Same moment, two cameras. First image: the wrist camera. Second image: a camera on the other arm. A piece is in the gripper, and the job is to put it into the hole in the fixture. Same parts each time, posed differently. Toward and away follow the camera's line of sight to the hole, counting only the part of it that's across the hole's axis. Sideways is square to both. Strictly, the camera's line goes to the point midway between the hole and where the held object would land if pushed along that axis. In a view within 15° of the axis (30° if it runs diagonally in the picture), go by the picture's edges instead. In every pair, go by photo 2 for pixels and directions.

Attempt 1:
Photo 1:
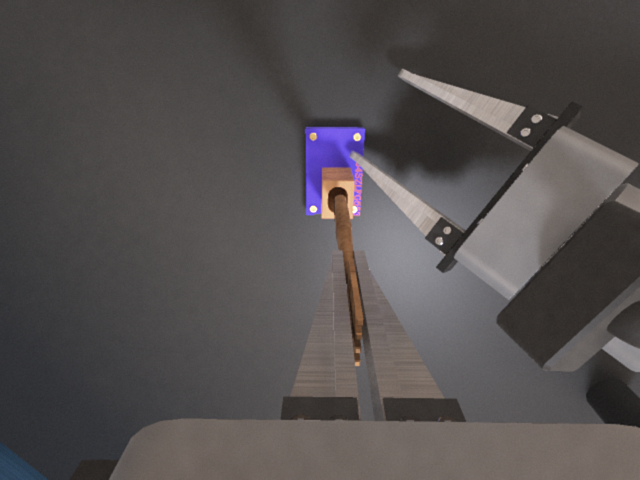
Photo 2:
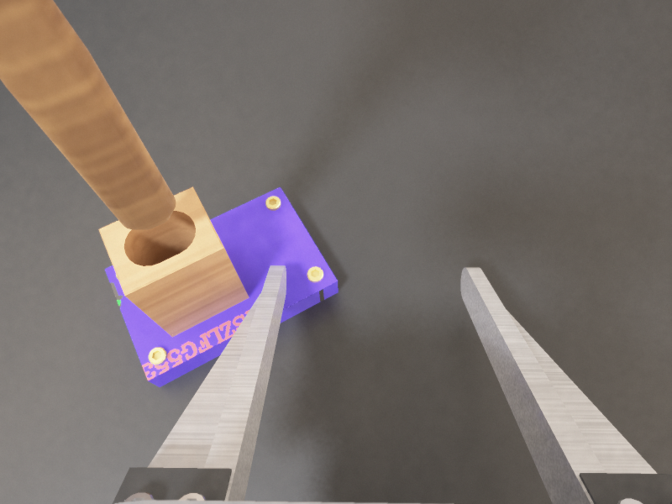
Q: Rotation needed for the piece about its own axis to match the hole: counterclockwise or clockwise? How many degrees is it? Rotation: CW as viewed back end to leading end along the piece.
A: 0°

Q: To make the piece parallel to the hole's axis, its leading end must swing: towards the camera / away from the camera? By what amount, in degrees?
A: 0°

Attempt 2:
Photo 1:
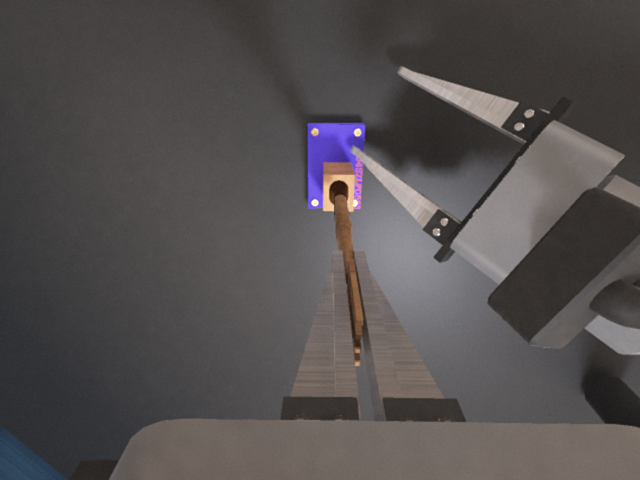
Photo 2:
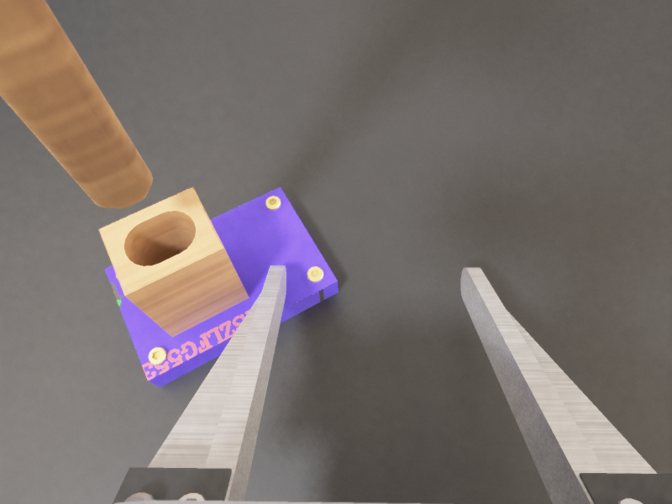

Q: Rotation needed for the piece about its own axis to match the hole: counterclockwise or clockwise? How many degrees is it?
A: 0°

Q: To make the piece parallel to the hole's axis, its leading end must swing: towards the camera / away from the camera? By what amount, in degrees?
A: 0°

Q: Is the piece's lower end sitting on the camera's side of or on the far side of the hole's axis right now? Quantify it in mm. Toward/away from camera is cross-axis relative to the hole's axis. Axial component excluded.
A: 0 mm

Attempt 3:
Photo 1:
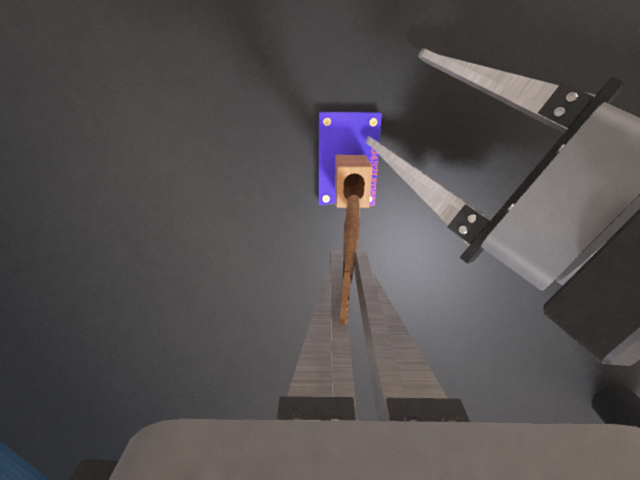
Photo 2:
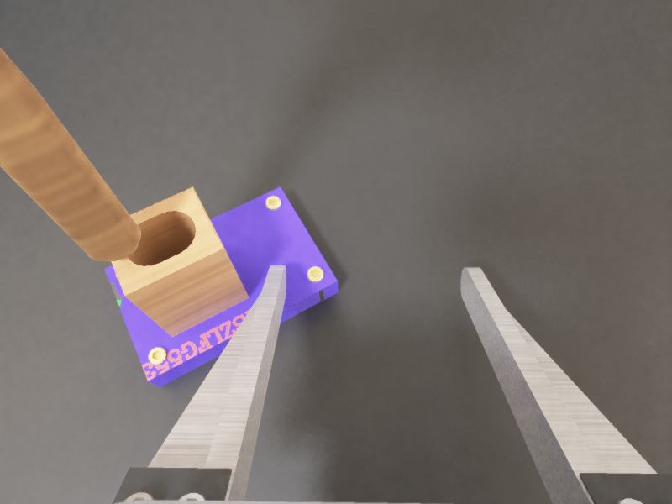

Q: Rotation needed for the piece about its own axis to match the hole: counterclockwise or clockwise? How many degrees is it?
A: 0°

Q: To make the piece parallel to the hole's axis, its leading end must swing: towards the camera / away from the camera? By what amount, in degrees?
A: away, 6°

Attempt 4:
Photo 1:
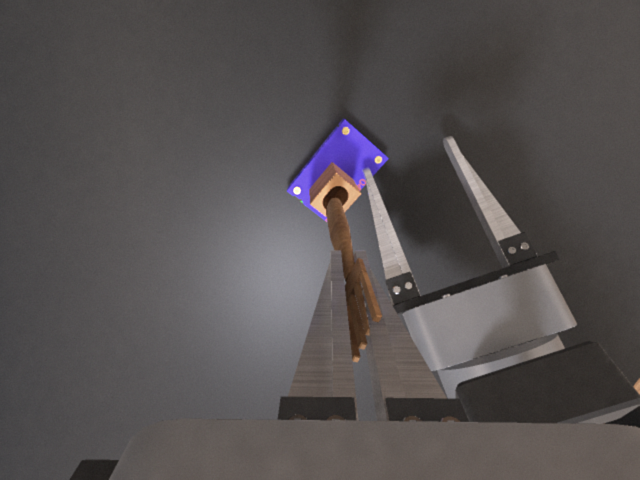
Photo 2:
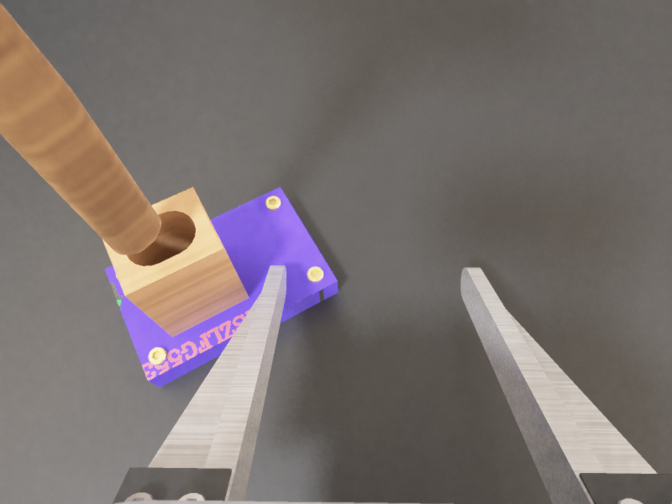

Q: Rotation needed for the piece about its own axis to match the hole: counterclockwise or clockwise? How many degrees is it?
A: clockwise, 19°

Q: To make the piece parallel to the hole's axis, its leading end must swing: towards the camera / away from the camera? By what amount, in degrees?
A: 0°

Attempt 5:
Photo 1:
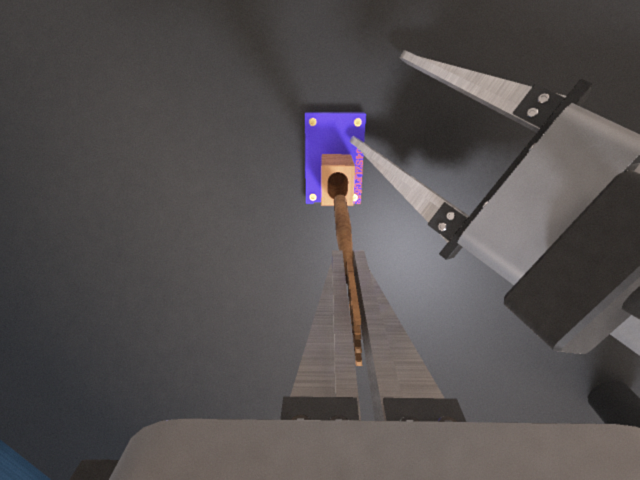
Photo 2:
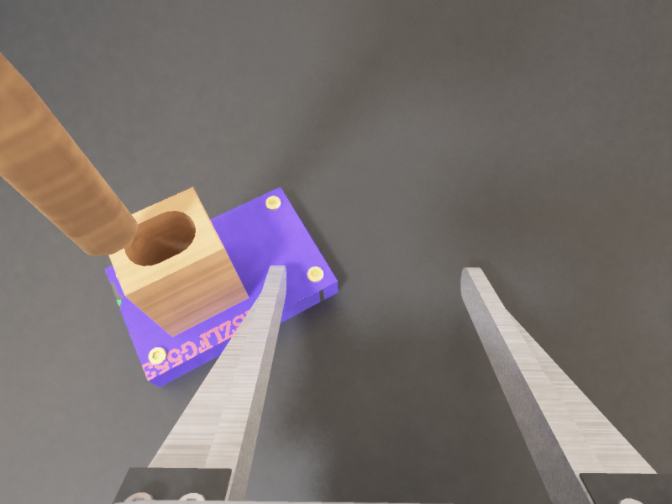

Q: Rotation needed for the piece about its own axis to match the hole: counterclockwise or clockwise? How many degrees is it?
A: clockwise, 5°

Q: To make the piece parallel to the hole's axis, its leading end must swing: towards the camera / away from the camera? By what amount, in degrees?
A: 0°
